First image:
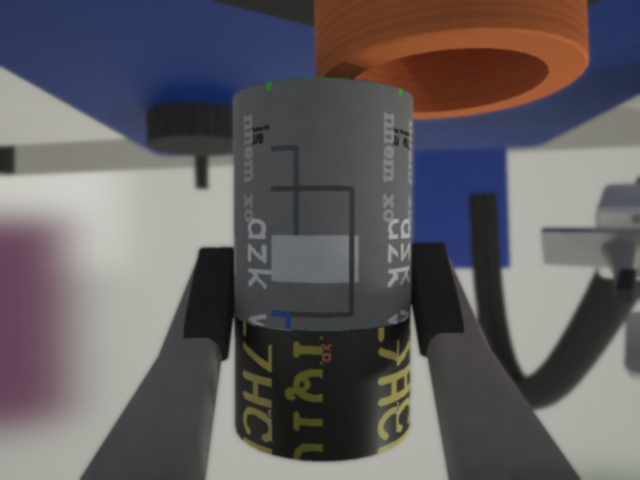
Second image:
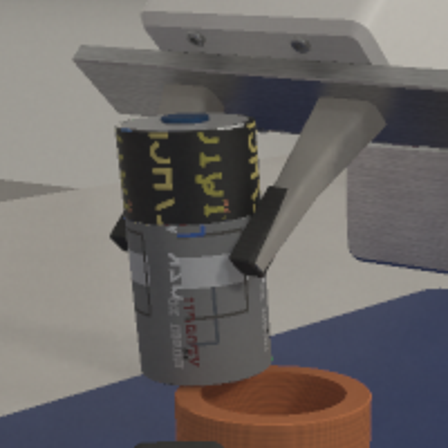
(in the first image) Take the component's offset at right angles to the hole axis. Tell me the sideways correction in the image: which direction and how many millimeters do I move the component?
Right, 22.5 mm

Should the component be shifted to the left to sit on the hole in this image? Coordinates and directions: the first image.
No

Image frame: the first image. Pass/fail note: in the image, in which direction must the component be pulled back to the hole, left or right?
Right

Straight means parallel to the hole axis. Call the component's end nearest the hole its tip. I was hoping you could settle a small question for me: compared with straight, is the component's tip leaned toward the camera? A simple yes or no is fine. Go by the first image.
Yes

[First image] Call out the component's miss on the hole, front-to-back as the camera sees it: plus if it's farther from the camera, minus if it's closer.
-3.5 mm

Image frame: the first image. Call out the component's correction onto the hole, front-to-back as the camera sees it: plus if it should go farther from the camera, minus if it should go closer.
+3.5 mm

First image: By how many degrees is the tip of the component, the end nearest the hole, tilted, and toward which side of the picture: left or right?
2° to the right
